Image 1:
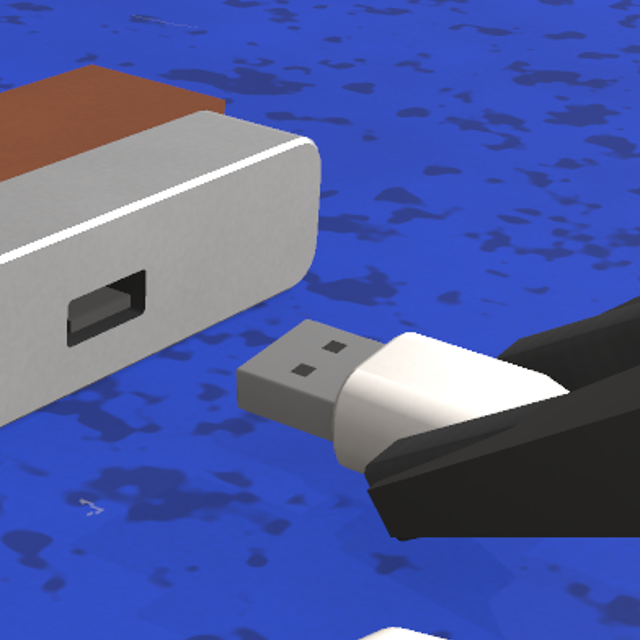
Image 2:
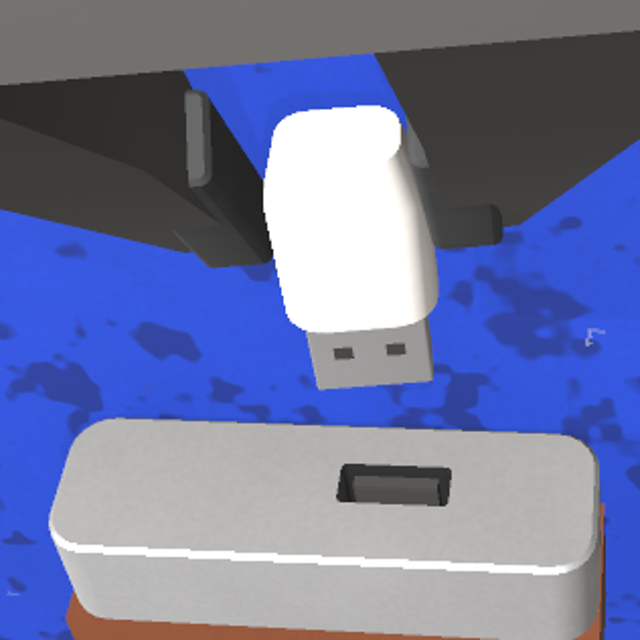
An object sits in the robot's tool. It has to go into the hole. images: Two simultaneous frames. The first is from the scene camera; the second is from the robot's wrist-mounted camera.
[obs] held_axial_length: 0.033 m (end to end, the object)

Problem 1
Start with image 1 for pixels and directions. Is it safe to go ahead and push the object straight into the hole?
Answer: Not yet. Turn the object 8 degrees clockwise, as seen from its tail end. Then push it straight in.
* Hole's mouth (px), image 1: (107, 307)
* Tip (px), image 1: (271, 362)
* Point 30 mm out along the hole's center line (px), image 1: (349, 389)
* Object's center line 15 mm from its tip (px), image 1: (400, 406)
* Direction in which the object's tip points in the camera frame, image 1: [-0.82, -0.24, 0.53]
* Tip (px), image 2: (375, 369)
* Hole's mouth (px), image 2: (394, 484)
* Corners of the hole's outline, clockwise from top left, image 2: (341, 463), (452, 467), (448, 506), (335, 501)
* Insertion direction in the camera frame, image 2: [0.08, 0.72, 0.69]
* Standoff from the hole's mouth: 20.9 mm
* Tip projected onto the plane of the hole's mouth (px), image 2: (395, 486)
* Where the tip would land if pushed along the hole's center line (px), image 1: (106, 306)
